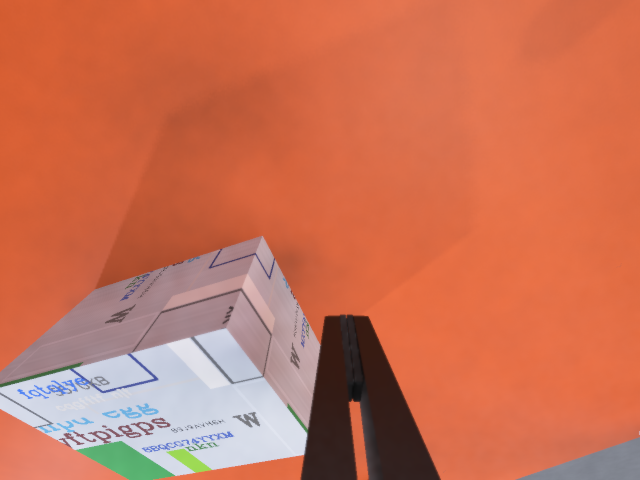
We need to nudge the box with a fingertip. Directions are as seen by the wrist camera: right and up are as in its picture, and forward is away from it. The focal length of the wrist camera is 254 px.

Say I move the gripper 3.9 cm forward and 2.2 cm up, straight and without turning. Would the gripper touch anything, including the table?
No.
